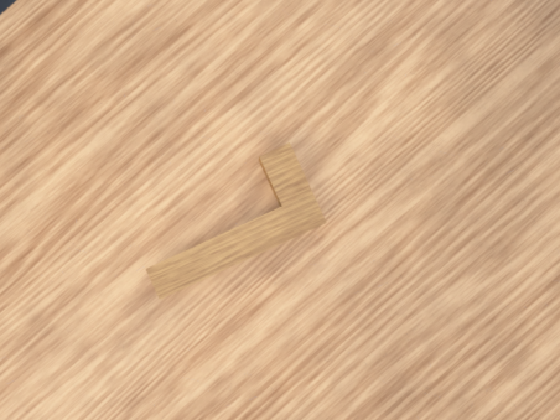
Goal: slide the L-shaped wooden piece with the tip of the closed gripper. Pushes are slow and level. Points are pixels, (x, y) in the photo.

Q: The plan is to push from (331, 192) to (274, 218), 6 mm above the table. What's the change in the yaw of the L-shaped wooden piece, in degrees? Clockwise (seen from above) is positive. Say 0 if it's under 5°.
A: 0
